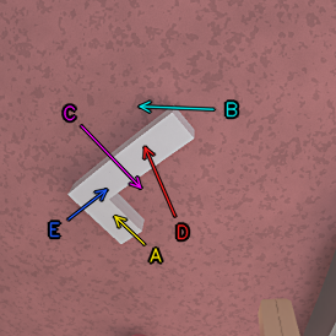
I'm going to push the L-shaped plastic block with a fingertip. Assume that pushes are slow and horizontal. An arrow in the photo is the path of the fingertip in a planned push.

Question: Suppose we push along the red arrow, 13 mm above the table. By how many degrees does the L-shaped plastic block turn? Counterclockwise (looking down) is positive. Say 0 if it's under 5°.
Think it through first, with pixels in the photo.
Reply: The push goes from (175, 216) to (145, 147).
In the photo, it goes mostly up.
The center of mass is at (124, 178).
The push's line passes right of the center of mass.
Pushing up, right of the center of mass, turns it counterclockwise.
Answer: 18
